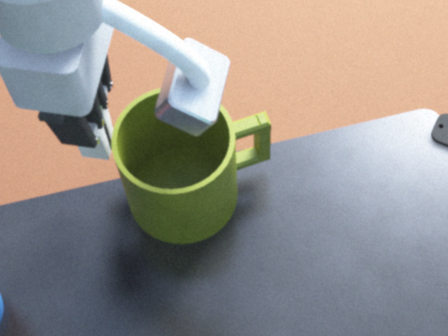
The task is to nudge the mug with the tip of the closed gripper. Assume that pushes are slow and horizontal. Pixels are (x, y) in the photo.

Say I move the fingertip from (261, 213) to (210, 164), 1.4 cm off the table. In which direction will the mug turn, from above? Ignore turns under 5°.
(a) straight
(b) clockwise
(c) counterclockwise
c
